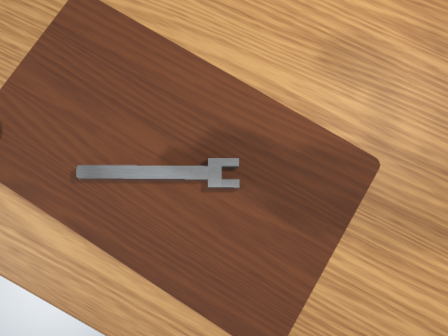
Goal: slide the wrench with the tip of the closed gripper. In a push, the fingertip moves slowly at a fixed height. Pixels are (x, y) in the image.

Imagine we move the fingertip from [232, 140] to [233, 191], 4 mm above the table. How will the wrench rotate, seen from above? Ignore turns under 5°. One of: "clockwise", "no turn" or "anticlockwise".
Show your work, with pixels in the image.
In the image, it goes mostly down.
The center of mass is at [165, 173].
The push's line passes right of the center of mass.
Pushing down, right of the center of mass, turns it clockwise.
Answer: clockwise
